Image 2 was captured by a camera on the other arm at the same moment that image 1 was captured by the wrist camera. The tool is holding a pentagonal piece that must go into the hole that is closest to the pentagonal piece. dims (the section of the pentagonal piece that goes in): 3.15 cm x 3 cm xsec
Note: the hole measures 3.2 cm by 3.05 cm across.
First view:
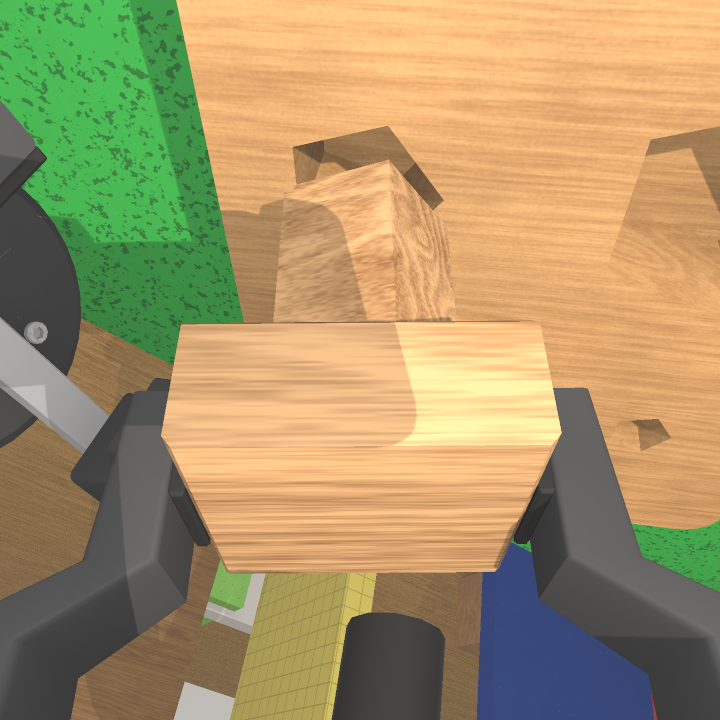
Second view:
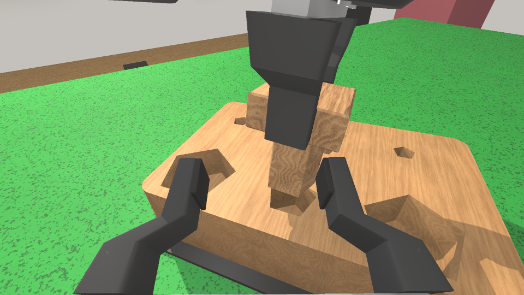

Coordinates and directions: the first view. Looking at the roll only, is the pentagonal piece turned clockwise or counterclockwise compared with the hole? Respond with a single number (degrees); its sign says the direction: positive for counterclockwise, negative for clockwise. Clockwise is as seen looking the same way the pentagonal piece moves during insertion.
-1

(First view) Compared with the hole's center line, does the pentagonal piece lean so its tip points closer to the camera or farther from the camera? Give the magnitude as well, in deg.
closer, 3°

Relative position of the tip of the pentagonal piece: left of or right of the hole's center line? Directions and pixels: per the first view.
right

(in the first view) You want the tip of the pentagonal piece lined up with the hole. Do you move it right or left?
left

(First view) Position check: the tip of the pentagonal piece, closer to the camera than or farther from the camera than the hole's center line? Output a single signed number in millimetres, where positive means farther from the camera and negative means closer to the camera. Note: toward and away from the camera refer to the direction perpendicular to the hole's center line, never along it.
-2.7

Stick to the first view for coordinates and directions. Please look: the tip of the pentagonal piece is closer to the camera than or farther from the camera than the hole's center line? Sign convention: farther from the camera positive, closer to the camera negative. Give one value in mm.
-2.7
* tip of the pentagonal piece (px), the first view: (359, 227)
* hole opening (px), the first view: (361, 193)
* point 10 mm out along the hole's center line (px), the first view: (354, 224)
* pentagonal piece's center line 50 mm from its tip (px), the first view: (361, 463)
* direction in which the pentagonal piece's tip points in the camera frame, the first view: [-0.01, -0.82, 0.58]
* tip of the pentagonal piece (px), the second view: (289, 179)
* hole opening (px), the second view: (290, 196)
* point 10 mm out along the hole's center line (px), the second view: (291, 185)
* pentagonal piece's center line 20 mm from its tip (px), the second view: (294, 153)
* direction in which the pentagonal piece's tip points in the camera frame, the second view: [-0.10, 0.85, 0.52]
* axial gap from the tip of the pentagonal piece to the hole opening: 13.4 mm
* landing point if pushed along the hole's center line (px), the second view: (288, 193)
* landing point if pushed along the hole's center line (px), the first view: (369, 184)
